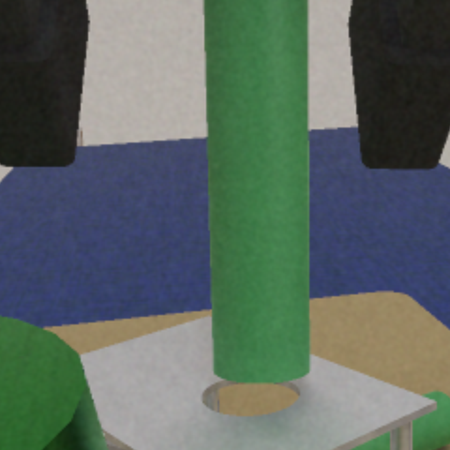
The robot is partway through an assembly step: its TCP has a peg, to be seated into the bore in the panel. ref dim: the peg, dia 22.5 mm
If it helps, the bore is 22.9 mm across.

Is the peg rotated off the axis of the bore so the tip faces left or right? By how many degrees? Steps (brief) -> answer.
Tip at [261, 369]
50 mm back along its center line: [258, 152]
If it were straight, that would be at [250, 155]
The difference has a component of 8.5 px right
At about 4.56 px/mm, that's 8.5 / 4.56 = 1.9 mm
Its top leans asin(1.9 / 50) = 2° that way, so its tip points left
Answer: 2° left
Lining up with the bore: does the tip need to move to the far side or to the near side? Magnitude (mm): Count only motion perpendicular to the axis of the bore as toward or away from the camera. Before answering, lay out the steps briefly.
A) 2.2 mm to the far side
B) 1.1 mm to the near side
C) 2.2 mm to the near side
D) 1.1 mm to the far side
Tip at [261, 369], bore at [250, 394]
Gap along the axis ≈ 5.1 mm
Pushed straight in, it lands at [262, 389]
Its miss has a component of 3.9 px to the far side
Scale that way ≈ 1.75 px/mm
Offset = 3.9 / 1.75 = 2.2 mm
Answer: C
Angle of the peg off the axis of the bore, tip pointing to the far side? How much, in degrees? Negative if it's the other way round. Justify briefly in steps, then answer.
If it were straight, the peg would be seen about 67° from end-on
It's seen about 74° from end-on
Its top leans 74 - 67 = 7° to the far side, so its tip points to the near side
Answer: -7
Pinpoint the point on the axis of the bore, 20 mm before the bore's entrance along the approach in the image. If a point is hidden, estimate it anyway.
[245, 313]
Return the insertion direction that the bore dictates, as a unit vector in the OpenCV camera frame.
[0.06, 0.95, 0.30]
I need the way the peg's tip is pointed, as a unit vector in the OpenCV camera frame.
[0.02, 0.98, 0.18]
